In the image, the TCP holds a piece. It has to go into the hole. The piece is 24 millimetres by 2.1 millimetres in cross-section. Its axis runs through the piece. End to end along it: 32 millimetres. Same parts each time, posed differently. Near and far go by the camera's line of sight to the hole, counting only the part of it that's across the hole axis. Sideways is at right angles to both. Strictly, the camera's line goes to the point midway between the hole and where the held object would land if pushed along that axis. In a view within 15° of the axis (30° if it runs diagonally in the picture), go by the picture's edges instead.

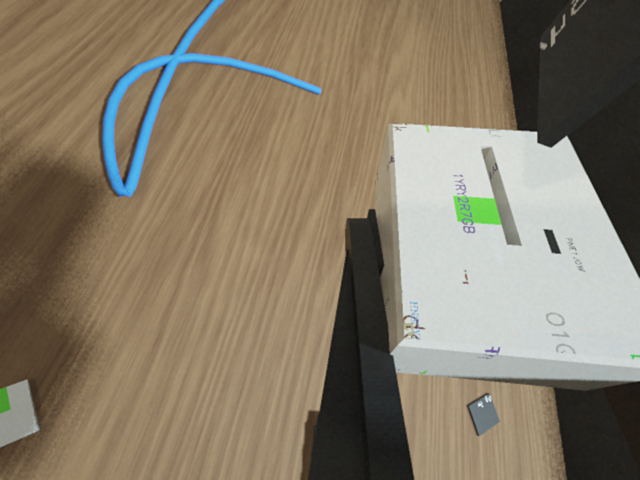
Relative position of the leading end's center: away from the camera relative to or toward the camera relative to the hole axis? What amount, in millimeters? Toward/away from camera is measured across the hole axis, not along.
4.2 mm away
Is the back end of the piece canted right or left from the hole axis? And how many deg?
13° right
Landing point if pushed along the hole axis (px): (491, 169)

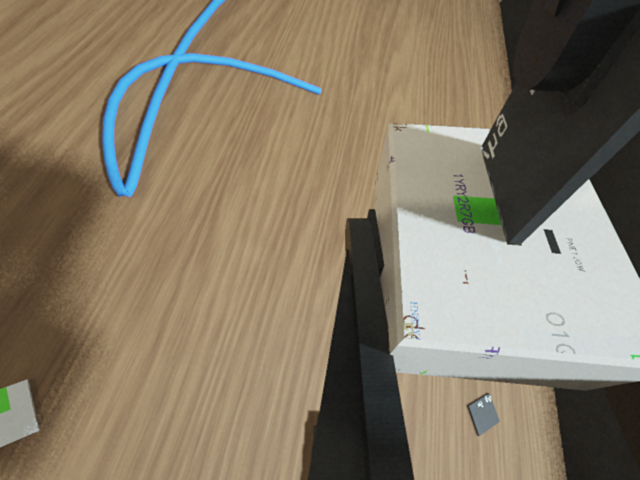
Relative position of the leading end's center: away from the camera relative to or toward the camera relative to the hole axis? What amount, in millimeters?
0.0 mm
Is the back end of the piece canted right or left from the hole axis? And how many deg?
0°
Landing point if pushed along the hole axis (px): (498, 190)

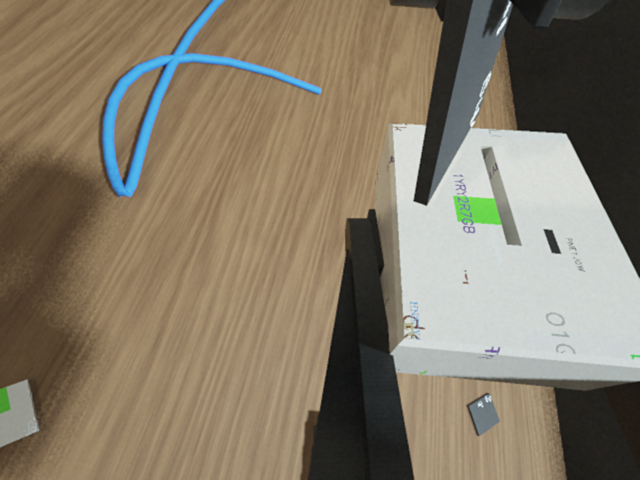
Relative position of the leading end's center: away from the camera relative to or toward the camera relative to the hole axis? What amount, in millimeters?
7.7 mm toward
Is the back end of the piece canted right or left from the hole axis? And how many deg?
8° left
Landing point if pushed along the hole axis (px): (431, 192)
